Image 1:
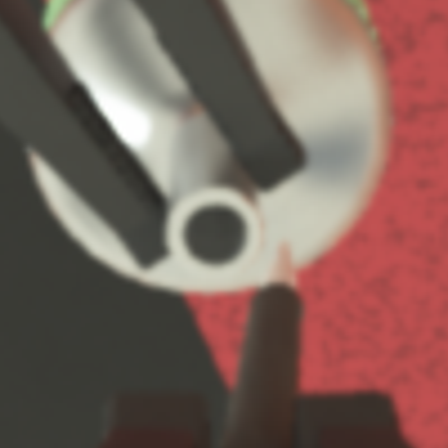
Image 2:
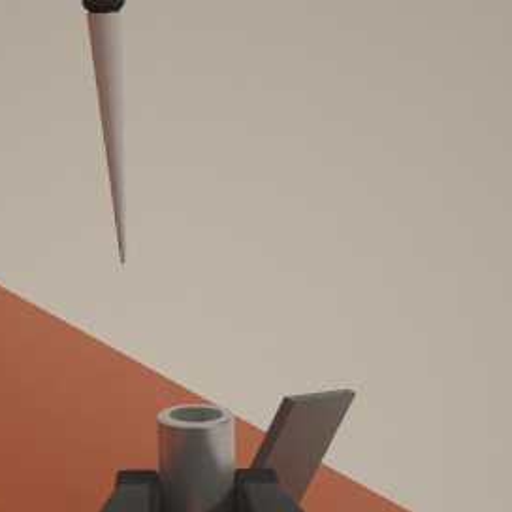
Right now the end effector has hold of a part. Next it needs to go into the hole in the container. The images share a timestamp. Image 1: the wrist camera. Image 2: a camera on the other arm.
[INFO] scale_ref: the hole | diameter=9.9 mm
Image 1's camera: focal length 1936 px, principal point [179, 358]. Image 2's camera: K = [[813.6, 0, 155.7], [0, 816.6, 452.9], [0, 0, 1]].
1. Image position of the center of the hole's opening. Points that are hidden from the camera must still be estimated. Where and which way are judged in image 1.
[215, 234]
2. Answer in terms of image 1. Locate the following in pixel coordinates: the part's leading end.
[284, 244]
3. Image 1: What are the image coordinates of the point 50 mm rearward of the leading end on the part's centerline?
[273, 332]
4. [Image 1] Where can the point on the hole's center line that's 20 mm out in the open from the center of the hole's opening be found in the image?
[218, 285]
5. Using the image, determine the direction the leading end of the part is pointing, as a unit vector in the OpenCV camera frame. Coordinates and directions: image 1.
[0.08, -0.24, 0.97]
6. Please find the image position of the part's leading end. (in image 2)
[124, 262]
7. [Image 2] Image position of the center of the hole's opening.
[195, 414]
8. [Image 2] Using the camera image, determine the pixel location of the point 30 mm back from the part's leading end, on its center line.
[108, 68]
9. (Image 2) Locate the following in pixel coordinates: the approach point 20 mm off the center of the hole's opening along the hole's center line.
[194, 305]
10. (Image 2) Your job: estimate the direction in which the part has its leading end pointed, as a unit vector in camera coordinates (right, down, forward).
[0.06, 0.87, 0.50]
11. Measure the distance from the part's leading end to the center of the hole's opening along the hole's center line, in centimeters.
2.78 cm
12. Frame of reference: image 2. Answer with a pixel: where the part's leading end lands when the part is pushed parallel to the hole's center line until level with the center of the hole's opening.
[129, 419]
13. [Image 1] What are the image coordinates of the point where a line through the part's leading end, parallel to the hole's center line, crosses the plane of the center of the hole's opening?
[274, 176]
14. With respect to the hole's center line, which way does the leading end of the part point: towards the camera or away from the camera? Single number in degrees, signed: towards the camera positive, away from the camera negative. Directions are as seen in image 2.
-10
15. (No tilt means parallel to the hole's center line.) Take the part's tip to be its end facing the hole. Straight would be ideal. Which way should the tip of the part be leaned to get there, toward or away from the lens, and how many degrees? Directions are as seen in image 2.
Toward the lens, 10°
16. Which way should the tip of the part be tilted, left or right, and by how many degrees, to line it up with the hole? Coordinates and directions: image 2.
Left, 2 degrees
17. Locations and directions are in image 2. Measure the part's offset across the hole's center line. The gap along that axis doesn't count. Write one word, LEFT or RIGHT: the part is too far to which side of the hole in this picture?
LEFT
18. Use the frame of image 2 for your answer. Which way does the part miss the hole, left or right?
left
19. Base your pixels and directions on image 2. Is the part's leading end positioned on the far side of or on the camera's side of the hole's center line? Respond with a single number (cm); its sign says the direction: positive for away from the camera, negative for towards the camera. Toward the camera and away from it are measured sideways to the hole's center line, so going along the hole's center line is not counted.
-0.24
